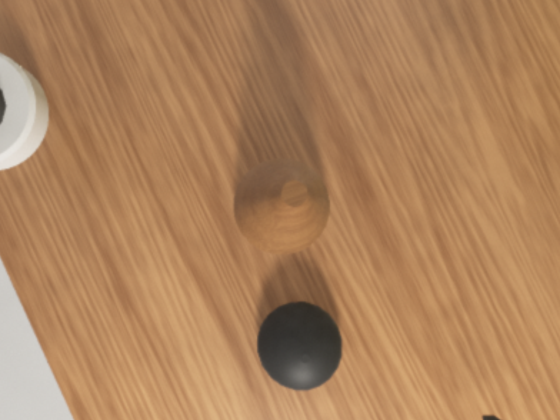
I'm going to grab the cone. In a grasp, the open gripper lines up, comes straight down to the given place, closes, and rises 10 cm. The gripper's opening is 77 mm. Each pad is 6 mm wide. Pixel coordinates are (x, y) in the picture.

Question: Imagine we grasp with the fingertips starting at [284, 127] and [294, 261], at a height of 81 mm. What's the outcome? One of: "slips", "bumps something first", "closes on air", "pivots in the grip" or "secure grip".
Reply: secure grip
